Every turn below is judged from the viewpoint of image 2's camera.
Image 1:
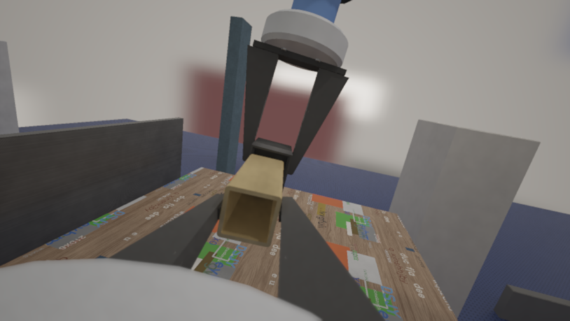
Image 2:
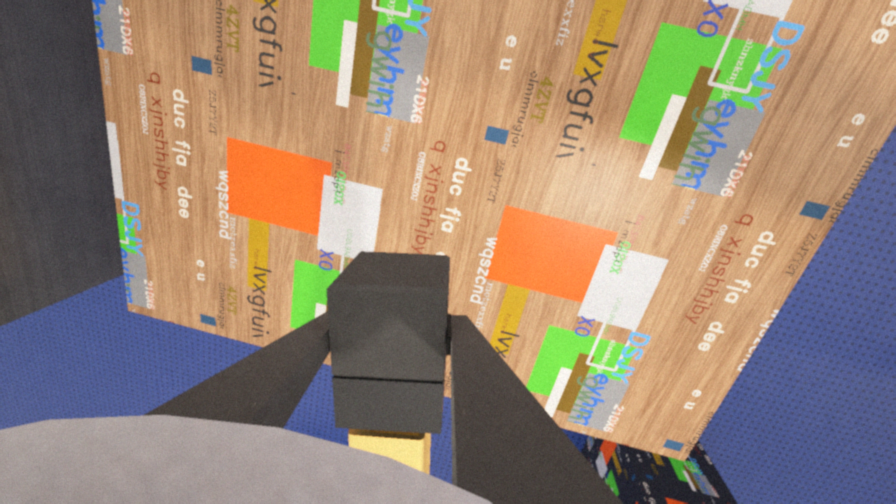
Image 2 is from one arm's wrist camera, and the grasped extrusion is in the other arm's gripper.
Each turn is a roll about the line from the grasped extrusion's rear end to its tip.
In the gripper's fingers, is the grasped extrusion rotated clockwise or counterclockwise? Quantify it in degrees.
11° counterclockwise
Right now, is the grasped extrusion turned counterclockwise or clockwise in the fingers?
Counterclockwise
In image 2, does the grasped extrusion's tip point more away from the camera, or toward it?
Toward
